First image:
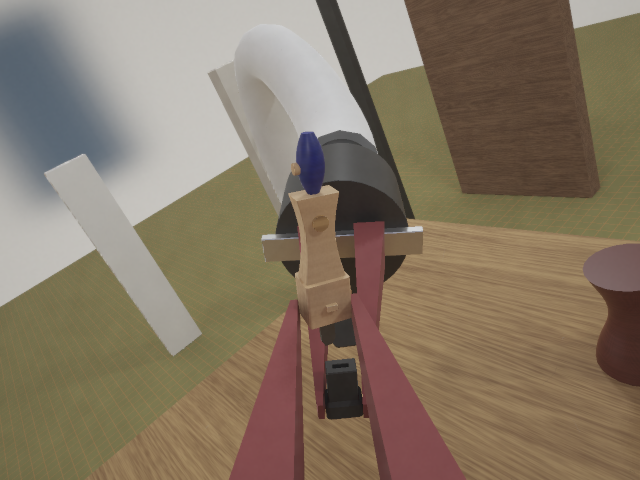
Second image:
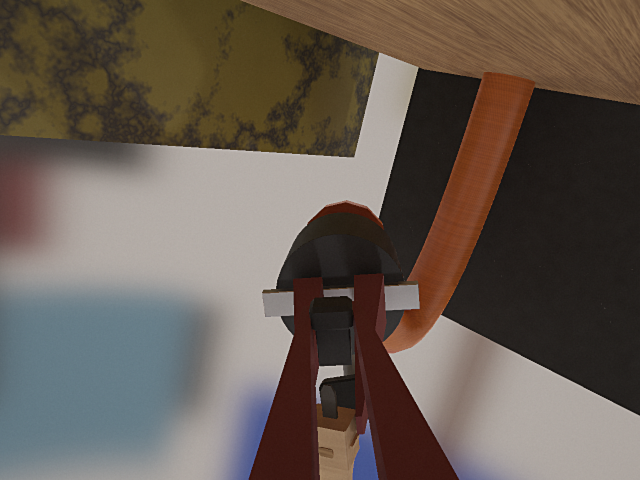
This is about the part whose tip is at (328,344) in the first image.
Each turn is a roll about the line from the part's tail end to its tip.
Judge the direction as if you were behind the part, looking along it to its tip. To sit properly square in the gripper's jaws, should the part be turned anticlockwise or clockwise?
Clockwise
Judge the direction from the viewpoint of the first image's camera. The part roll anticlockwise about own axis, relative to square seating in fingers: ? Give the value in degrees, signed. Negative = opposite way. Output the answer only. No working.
19
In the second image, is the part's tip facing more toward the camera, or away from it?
Toward
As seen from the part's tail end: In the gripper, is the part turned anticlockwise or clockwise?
Anticlockwise
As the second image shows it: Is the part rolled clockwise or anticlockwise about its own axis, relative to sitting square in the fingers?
Clockwise
